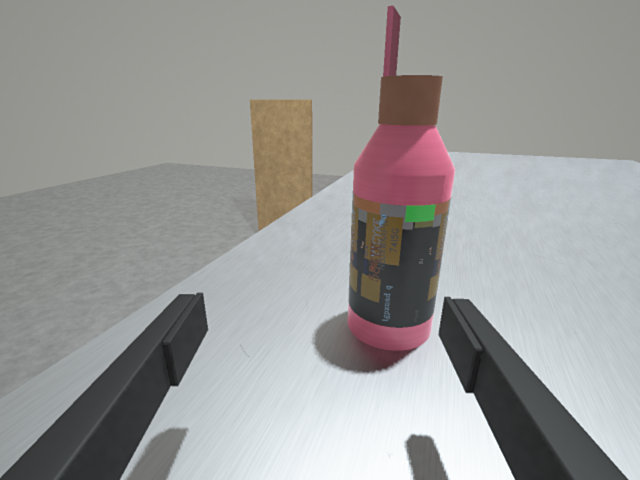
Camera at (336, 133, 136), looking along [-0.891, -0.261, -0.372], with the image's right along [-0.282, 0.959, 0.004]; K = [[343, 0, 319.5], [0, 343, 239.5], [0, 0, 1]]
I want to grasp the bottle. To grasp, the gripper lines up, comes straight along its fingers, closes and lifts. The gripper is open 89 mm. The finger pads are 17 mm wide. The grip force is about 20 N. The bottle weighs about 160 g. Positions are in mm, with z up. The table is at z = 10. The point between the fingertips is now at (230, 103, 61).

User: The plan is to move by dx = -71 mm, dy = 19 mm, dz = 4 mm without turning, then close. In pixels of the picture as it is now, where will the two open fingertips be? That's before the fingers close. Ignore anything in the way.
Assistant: (311, 241) and (475, 243)

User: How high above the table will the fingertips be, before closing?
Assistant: 55 mm

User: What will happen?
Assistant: It's held firmly, and lifts cleanly.

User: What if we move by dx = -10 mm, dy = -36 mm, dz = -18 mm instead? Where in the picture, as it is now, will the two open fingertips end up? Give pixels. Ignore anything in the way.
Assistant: (155, 319) and (350, 323)

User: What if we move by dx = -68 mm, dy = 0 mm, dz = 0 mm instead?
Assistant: (276, 245) and (436, 247)

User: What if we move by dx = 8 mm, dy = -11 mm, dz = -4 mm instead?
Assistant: (169, 328) and (408, 332)

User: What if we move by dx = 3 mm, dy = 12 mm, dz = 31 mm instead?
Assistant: (219, 241) and (491, 245)

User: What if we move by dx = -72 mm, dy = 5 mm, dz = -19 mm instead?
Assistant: (288, 273) and (441, 276)

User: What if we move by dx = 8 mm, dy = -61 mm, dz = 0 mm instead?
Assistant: (63, 297) and (281, 301)

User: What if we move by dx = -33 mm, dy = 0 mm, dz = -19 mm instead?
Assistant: (250, 307) and (433, 310)

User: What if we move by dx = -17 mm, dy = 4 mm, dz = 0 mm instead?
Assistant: (238, 290) and (449, 294)
